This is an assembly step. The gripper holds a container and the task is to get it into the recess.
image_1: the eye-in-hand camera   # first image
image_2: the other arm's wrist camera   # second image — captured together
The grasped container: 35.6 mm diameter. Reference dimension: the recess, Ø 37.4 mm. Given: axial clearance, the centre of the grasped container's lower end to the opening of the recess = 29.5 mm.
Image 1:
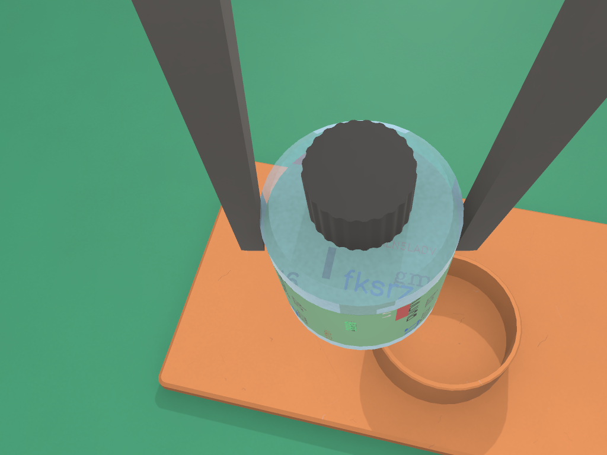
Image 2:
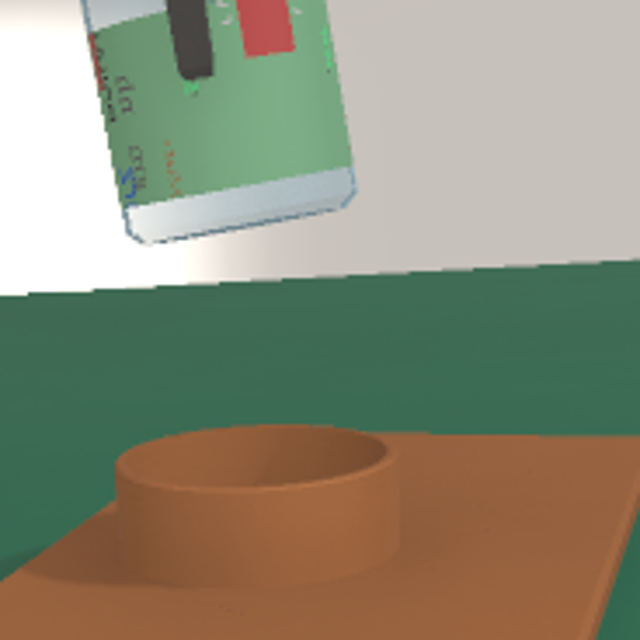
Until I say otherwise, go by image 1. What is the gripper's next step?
Tilt the container's rear end 9° away from the viewer, pivoting on its leading end. Shift the container 23 mm to the right and 10 mm away from the viewer. Then slide it straight in.

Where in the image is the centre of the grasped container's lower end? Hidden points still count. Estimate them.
[361, 274]

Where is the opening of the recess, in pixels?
[446, 316]

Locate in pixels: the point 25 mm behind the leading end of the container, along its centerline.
[360, 233]

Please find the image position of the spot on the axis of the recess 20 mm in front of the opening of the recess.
[461, 284]

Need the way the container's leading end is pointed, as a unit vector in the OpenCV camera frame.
[0.09, 0.39, 0.92]

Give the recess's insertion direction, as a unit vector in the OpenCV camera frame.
[0.02, 0.52, 0.86]

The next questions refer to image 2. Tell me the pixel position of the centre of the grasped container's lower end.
[244, 226]

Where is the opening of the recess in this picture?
[255, 454]

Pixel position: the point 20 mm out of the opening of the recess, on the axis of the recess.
[249, 314]

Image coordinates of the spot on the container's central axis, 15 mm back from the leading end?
[225, 126]

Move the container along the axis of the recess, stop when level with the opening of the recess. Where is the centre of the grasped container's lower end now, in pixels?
[253, 418]

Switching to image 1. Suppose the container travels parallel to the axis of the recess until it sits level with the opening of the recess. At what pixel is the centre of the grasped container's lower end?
[355, 323]
